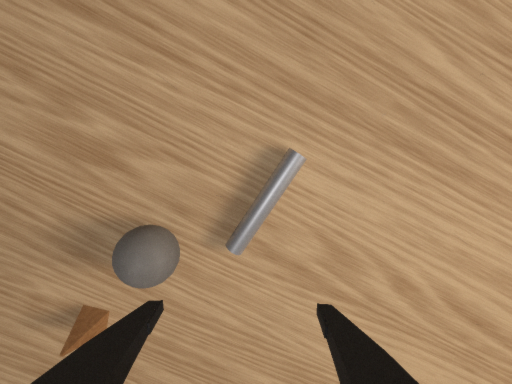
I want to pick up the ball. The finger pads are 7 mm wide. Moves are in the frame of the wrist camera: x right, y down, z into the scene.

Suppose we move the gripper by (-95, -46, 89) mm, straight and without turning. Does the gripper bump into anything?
No

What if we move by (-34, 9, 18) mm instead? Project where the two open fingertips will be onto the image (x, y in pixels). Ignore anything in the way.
(125, 305) and (260, 308)

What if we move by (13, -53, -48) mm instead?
(146, 230) and (382, 234)

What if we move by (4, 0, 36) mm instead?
(188, 280) and (308, 283)

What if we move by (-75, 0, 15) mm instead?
(61, 293) and (197, 296)
